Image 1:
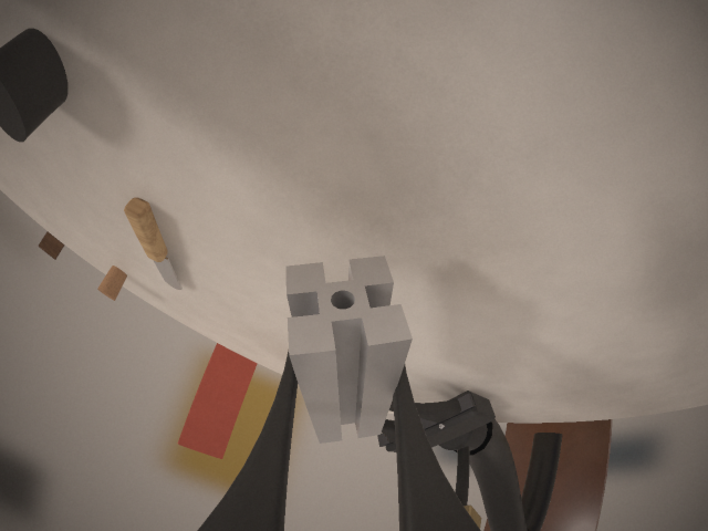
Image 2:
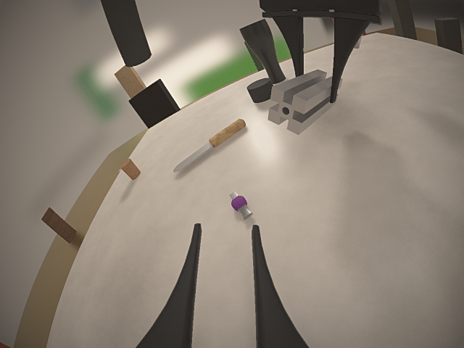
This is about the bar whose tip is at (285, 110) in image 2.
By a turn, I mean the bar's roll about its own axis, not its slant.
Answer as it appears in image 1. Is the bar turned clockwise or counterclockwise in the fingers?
counterclockwise
